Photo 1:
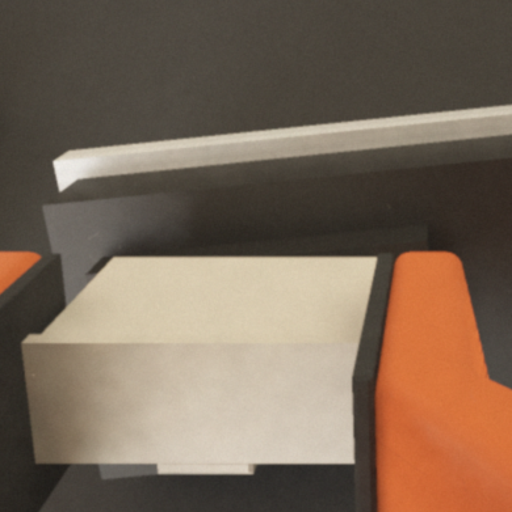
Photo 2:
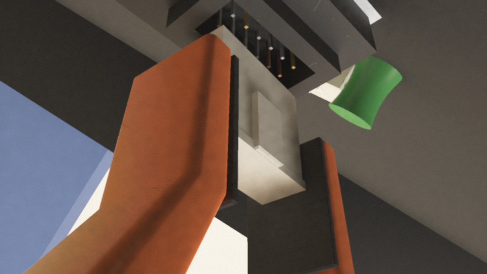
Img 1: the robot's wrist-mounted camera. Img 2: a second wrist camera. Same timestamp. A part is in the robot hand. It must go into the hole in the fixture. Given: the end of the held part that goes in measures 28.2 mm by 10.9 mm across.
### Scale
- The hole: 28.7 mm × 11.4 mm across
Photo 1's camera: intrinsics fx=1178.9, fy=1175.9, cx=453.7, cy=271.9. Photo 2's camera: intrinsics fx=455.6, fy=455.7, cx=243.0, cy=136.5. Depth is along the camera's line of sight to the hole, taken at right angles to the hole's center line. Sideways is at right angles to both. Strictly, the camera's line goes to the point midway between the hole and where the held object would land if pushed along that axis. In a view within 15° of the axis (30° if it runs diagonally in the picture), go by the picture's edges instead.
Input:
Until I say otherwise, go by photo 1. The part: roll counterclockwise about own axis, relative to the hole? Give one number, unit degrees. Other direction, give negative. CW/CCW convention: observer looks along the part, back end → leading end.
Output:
-6
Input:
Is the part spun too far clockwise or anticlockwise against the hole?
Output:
clockwise
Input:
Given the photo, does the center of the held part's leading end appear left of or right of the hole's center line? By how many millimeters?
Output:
Left, 4 mm
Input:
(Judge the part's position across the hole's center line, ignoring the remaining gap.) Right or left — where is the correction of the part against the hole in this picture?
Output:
Right
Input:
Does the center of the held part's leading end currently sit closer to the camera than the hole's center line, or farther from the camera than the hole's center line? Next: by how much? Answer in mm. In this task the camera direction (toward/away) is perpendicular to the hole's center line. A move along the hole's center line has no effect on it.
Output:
Closer, 4 mm
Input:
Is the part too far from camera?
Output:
No
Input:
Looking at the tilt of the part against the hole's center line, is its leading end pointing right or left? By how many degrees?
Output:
0°
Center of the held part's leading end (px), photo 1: (249, 305)
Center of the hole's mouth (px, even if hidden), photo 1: (269, 343)
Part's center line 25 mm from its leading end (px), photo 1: (202, 399)
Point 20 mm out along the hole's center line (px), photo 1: (237, 420)
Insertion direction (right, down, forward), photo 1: [0.00, -0.31, 0.95]
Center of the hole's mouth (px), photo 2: (258, 52)
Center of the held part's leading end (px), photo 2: (243, 73)
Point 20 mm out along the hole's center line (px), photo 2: (259, 121)
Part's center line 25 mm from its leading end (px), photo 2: (242, 164)
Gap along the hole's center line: 2 mm
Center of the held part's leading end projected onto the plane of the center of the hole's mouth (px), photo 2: (243, 66)
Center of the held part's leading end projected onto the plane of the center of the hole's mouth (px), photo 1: (253, 298)
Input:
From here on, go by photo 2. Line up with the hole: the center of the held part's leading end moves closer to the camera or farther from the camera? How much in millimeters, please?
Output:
Closer, 4 mm
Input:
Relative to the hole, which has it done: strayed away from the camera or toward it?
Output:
away
